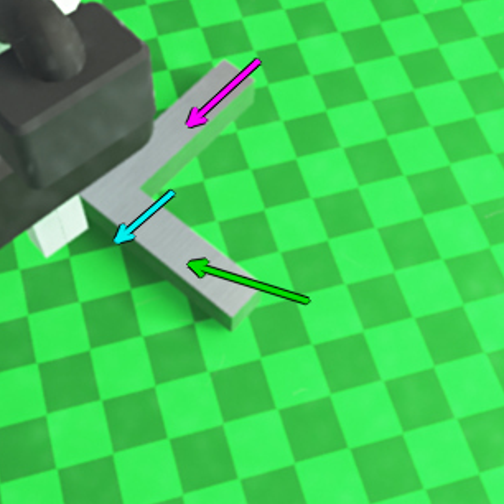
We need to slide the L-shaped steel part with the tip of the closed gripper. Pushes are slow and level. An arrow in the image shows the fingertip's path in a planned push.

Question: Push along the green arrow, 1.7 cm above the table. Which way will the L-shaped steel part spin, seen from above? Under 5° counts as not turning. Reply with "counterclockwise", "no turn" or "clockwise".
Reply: clockwise

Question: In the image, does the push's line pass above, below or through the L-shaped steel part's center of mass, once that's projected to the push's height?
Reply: Below it

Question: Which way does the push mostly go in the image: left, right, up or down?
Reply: left

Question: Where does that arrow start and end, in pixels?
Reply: From (306, 300) to (191, 264)
